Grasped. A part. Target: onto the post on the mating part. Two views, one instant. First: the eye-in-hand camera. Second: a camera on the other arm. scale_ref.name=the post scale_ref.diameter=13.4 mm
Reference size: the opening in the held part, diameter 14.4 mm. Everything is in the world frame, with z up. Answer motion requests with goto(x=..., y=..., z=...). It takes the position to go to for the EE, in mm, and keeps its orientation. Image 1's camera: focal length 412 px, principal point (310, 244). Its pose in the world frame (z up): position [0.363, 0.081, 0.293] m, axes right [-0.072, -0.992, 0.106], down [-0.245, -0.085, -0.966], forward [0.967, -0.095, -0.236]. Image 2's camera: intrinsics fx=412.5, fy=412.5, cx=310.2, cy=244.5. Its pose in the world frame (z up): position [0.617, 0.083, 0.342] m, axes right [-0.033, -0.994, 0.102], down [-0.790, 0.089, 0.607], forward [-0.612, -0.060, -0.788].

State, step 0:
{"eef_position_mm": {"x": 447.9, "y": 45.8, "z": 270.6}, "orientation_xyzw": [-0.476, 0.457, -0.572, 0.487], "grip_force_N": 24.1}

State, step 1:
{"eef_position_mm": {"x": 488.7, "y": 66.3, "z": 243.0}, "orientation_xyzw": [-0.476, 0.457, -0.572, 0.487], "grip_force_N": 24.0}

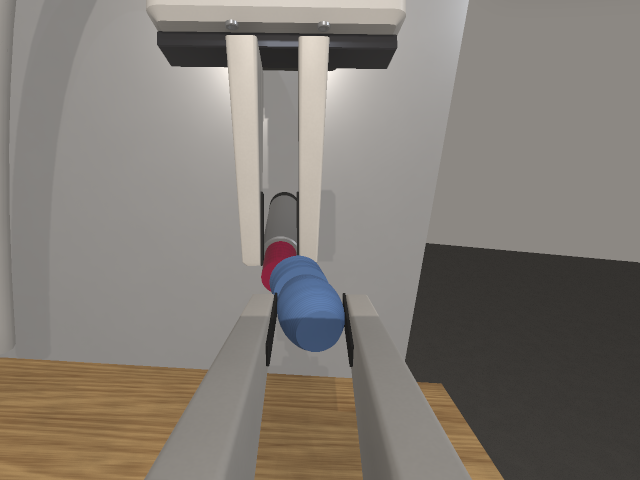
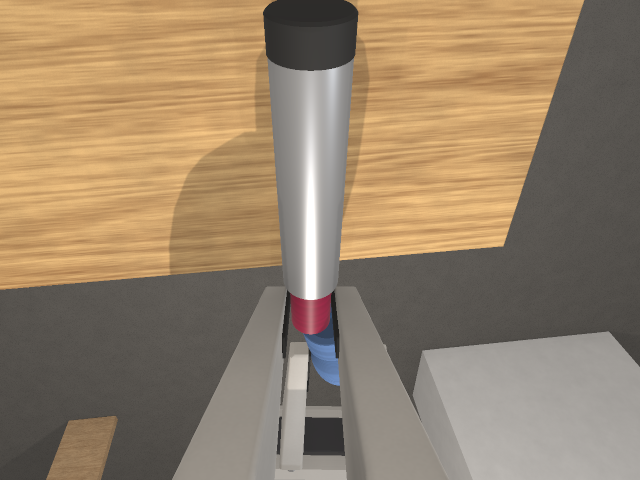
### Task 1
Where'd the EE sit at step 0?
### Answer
{"x": 447.9, "y": 45.8, "z": 270.6}

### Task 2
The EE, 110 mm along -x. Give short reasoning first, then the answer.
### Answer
Now at {"x": 488.7, "y": 66.3, "z": 243.0}
Move by {"x": -110.0, "y": 0.0, "z": 0.0}
x: 488.7 - 110.0 = 378.7
y: 66.3 + 0.0 = 66.3
z: 243.0 + 0.0 = 243.0
So: goto(x=378.7, y=66.3, z=243.0)
